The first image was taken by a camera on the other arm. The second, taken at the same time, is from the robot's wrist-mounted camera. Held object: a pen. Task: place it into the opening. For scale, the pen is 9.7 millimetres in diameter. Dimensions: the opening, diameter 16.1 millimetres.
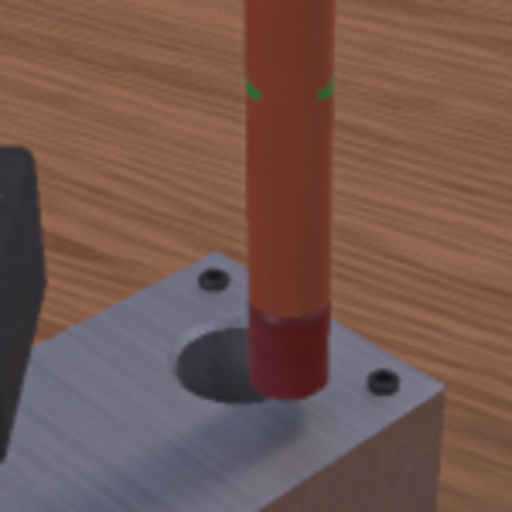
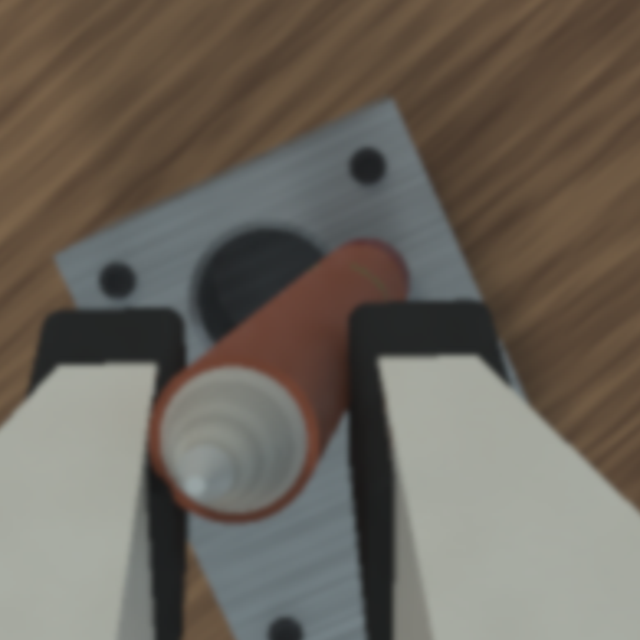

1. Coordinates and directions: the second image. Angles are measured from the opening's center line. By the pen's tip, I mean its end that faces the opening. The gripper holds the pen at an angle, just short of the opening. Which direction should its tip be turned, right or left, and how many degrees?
Left, 4 degrees
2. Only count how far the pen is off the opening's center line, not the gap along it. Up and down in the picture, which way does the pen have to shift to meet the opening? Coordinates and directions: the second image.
Down
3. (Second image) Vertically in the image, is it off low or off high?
High
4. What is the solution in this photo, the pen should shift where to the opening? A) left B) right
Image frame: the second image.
A
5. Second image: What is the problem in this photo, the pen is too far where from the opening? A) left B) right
B
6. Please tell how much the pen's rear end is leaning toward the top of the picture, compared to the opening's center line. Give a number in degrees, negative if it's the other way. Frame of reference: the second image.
+1
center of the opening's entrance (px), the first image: [239, 359]
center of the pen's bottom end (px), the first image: [288, 383]
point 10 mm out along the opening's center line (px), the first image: [238, 294]
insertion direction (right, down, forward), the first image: [0.00, 0.83, 0.56]
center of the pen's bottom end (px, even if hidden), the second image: [366, 281]
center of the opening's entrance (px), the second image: [268, 300]
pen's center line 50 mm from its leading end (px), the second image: [326, 329]
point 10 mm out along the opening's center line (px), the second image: [264, 310]
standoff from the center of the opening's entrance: 4 mm
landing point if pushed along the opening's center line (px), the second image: [366, 277]
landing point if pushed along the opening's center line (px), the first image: [288, 407]
